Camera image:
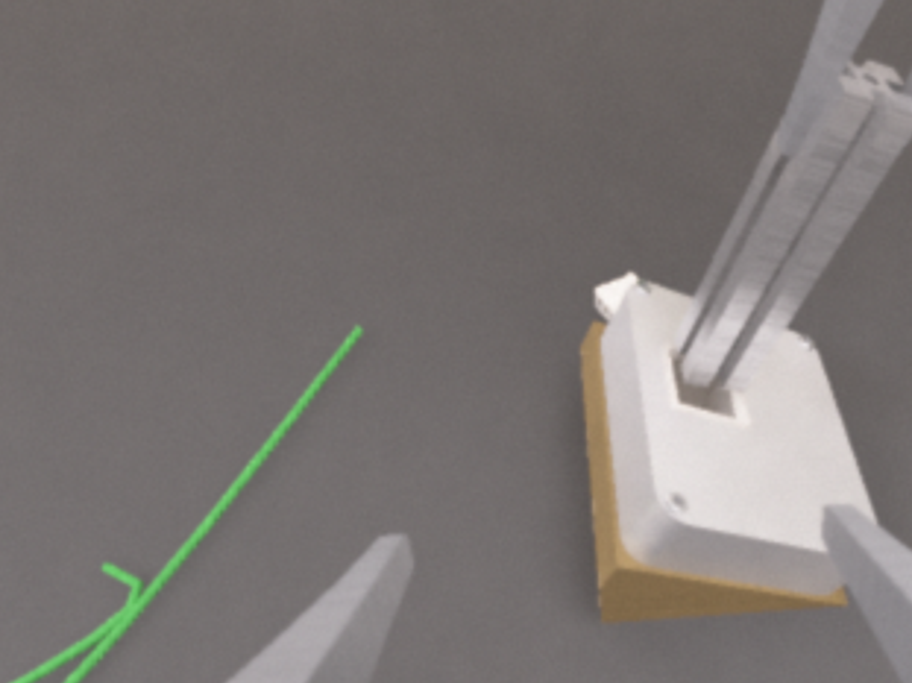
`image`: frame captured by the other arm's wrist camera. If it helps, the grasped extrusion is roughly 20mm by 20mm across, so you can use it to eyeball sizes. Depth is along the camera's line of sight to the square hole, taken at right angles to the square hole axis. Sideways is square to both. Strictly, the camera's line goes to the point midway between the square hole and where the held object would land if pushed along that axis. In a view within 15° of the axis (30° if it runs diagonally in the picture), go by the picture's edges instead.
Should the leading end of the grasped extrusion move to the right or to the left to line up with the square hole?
right

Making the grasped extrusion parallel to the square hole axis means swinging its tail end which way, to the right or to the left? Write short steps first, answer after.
Tip at (708, 364)
50 mm back along its center line: (790, 220)
If it were straight, that would be at (807, 224)
The difference has a component of 16.4 px to the left
At about 3.88 px/mm, that's 16.4 / 3.88 = 4.2 mm
Its tail end leans asin(4.2 / 50) = 5° that way, so its tip points to the right
So: right

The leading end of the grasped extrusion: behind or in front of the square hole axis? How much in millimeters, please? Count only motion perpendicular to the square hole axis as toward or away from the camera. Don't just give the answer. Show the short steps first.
Tip at (708, 364), square hole at (706, 384)
Gap along the axis ≈ 2.6 mm
Pushed straight in, it lands at (704, 370)
Its miss has a component of 9.6 px away from the viewer
Scale that way ≈ 1.8 px/mm
Offset = 9.6 / 1.8 = 5.3 mm
So: 5.3 mm behind

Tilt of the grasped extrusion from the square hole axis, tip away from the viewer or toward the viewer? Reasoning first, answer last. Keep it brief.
If it were straight, the grasped extrusion would be seen about 58° from end-on
It's seen about 54° from end-on
Its tail end leans 58 - 54 = 4° toward the viewer, so its tip points away from the viewer
So: away

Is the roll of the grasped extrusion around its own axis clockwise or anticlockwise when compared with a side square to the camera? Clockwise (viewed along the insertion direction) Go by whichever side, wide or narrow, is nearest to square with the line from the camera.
anticlockwise
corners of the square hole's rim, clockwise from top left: (673, 352), (729, 369), (740, 416), (682, 399)
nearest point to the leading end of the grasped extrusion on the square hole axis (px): (711, 378)
